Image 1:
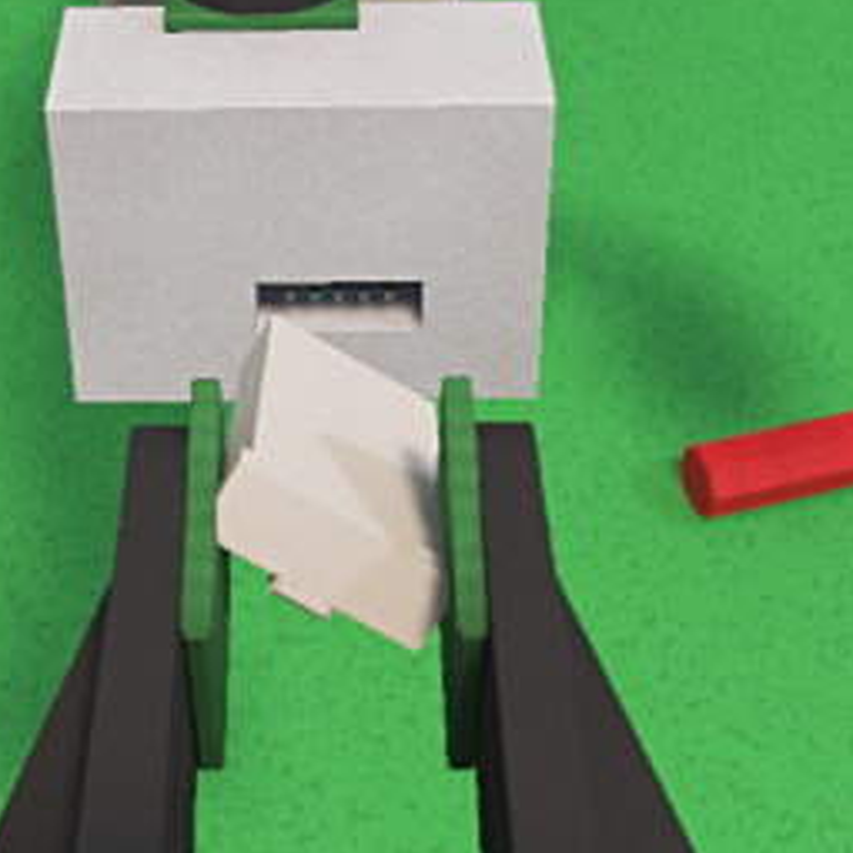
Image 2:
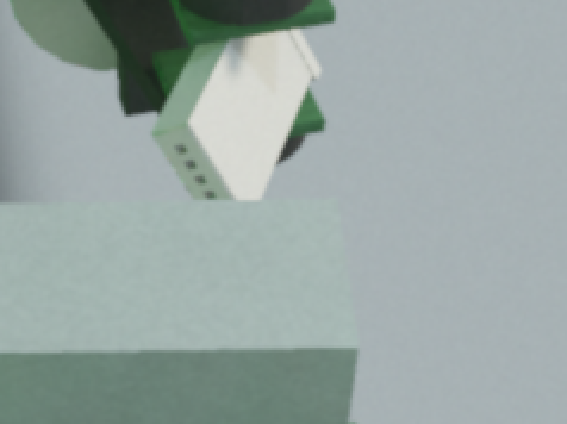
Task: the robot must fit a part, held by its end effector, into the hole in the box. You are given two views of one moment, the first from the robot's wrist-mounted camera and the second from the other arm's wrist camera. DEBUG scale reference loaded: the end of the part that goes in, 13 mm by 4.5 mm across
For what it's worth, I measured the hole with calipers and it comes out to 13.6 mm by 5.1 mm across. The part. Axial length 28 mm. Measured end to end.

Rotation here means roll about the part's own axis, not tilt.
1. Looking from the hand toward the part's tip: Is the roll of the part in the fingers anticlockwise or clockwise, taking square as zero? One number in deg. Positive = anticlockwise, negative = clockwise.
-31.0
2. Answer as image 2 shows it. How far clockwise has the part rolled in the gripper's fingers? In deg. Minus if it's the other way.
-31.0
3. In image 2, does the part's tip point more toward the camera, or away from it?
toward
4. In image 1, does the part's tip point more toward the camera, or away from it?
away
